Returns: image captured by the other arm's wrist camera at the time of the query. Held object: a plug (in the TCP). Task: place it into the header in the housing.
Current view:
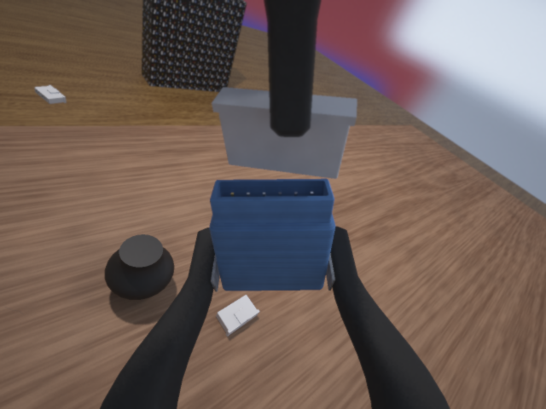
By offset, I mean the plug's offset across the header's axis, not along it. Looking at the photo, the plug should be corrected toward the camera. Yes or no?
Yes

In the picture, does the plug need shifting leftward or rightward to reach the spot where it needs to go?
It needs shifting leftward.

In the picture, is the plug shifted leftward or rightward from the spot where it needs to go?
It's shifted rightward.

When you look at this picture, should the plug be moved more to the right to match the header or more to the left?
left

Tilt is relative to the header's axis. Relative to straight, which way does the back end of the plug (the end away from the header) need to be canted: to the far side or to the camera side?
Far side

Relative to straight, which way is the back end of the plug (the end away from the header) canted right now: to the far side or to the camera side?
Camera side

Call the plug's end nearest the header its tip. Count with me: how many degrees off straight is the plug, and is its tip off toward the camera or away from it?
11 degrees, away from the camera.

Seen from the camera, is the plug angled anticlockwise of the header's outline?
No

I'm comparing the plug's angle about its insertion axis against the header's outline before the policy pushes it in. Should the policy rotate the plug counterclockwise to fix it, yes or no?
Yes.

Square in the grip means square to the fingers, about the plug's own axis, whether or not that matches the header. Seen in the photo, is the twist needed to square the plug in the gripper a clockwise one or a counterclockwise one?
It's a counterclockwise twist.

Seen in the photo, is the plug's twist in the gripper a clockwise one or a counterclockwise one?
It's a clockwise twist.

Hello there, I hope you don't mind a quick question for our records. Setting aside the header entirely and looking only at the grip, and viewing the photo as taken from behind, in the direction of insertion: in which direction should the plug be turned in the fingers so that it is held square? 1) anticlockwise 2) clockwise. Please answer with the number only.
1
